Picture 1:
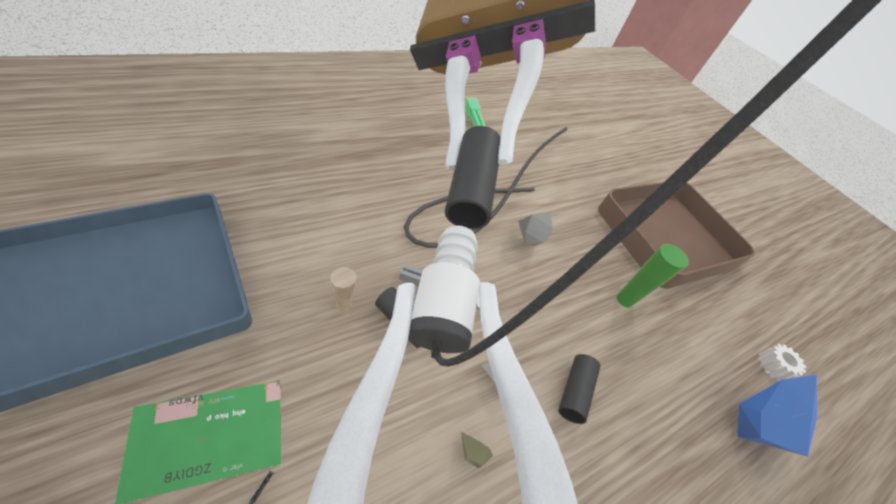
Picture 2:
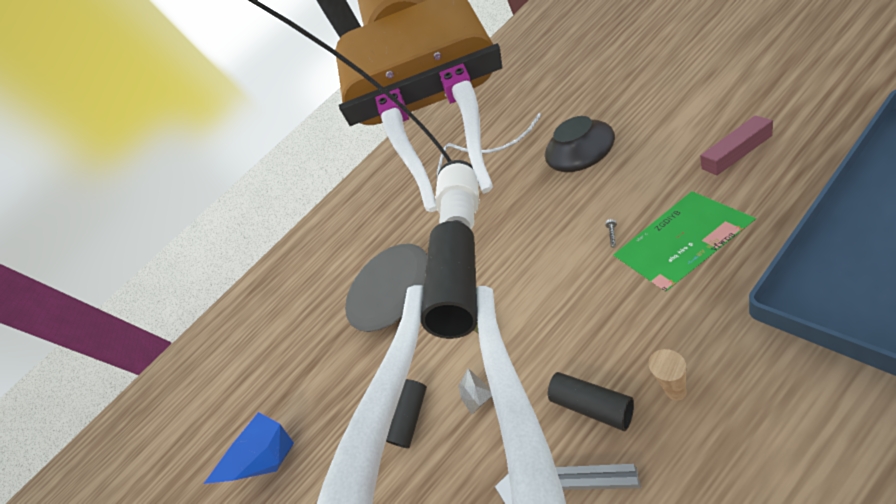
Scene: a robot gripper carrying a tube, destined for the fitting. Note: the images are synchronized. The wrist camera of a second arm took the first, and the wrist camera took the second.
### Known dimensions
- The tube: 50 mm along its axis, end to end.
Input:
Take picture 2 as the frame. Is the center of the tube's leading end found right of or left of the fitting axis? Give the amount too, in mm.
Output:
left, 2 mm
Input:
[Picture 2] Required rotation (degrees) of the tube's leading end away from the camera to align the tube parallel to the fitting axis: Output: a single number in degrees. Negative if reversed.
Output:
0.0
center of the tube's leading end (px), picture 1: (467, 215)
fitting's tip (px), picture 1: (459, 235)
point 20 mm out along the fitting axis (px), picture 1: (466, 201)
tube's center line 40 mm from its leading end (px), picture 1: (479, 155)
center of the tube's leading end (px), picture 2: (451, 238)
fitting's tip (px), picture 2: (456, 227)
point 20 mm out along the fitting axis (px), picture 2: (456, 253)
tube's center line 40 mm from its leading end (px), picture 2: (449, 301)
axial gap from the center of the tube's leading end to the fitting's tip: 11 mm
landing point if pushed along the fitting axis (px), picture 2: (452, 225)
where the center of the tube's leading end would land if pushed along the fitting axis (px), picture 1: (463, 234)
